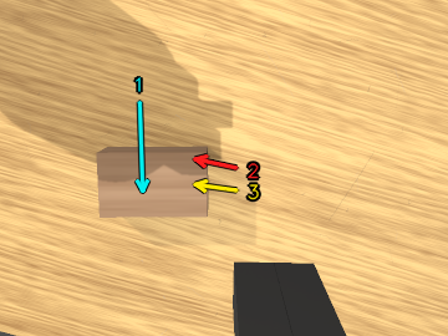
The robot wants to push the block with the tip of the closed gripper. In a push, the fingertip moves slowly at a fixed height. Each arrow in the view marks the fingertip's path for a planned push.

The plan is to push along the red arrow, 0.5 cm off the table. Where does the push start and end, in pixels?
From (235, 167) to (195, 159)

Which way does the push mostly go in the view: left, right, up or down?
left

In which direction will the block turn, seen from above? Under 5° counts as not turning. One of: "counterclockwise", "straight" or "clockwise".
counterclockwise
